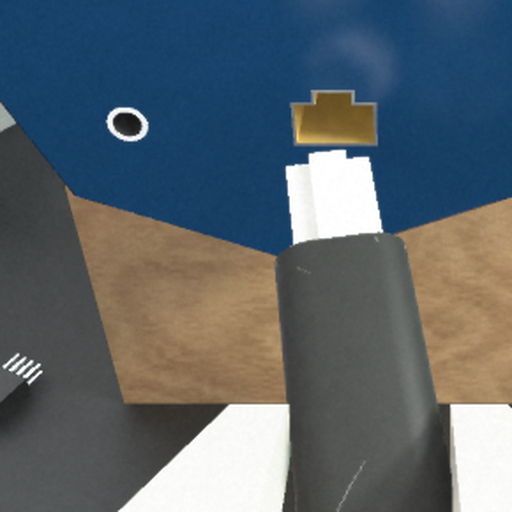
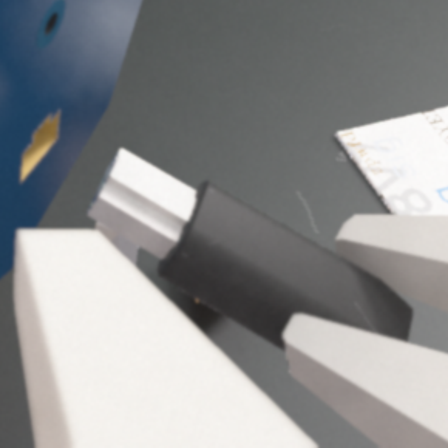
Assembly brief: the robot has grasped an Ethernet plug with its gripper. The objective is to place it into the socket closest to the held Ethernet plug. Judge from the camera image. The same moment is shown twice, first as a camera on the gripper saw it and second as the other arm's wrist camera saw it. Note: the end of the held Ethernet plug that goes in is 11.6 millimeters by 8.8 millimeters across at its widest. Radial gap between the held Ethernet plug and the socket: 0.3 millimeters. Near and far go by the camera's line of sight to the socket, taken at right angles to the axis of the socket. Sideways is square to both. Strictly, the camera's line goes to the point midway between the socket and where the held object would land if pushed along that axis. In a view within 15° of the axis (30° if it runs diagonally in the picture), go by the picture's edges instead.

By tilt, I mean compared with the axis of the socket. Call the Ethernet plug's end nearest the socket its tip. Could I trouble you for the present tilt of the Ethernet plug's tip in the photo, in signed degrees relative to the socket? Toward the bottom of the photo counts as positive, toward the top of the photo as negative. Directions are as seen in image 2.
-2°
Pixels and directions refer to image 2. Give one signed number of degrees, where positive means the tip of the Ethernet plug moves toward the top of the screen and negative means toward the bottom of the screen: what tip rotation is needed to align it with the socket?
-2
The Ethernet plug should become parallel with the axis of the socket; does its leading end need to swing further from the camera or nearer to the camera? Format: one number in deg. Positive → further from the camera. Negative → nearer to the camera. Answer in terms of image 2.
19
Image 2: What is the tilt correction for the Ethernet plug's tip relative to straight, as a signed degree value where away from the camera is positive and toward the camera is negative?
+19°
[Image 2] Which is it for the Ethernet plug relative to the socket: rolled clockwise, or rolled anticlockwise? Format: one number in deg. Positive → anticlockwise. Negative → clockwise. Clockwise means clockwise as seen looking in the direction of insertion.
0
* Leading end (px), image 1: (328, 174)
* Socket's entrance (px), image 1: (334, 124)
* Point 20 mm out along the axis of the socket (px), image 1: (324, 204)
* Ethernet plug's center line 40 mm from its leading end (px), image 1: (367, 449)
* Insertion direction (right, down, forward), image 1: [0.00, -0.56, 0.83]
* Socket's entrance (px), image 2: (40, 146)
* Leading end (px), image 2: (103, 180)
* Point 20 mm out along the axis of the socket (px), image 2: (138, 199)
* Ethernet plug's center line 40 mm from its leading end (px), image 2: (313, 303)
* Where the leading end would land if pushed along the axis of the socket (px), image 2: (40, 146)
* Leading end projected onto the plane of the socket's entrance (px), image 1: (334, 124)
